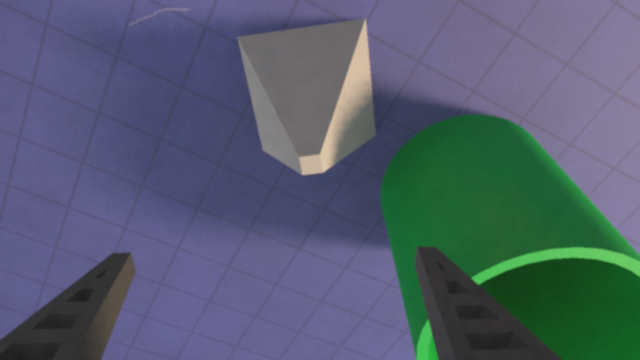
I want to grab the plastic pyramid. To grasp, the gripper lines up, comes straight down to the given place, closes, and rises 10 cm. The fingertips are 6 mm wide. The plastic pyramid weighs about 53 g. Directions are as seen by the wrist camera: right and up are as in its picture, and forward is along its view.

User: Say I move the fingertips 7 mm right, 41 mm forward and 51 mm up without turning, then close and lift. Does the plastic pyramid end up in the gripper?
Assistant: No.
